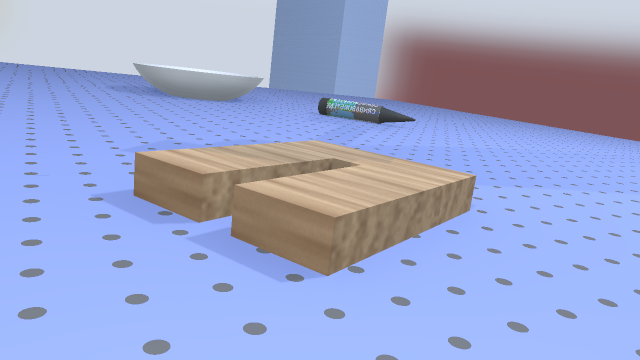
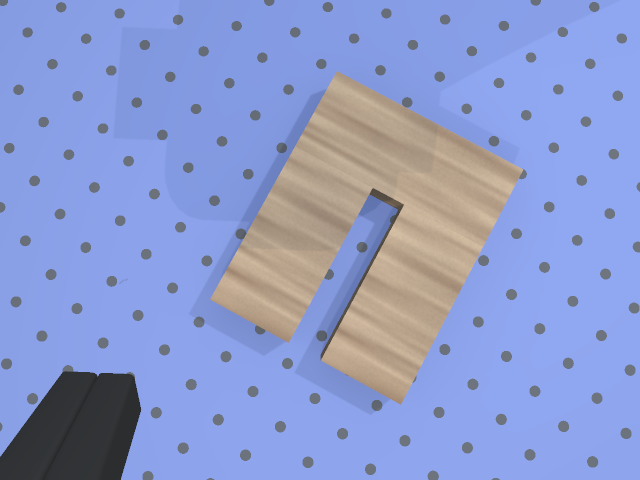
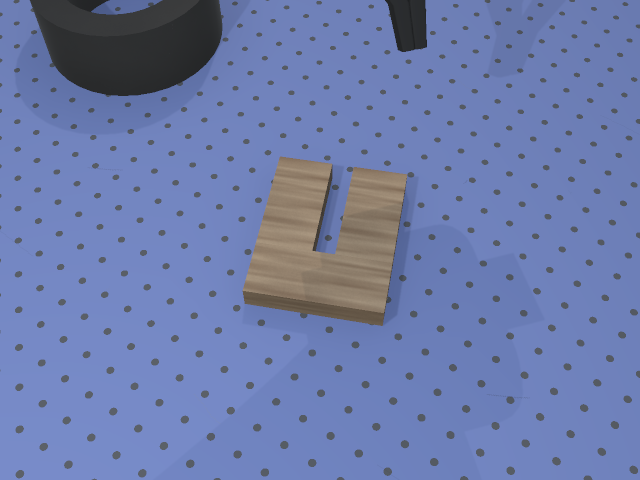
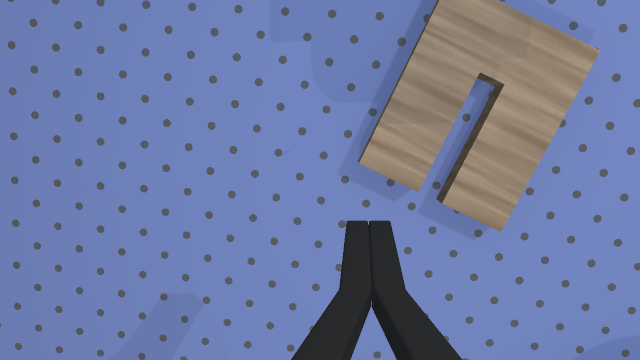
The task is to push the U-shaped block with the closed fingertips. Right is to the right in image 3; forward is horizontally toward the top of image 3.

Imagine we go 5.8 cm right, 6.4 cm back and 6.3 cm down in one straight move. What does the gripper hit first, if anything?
Nothing
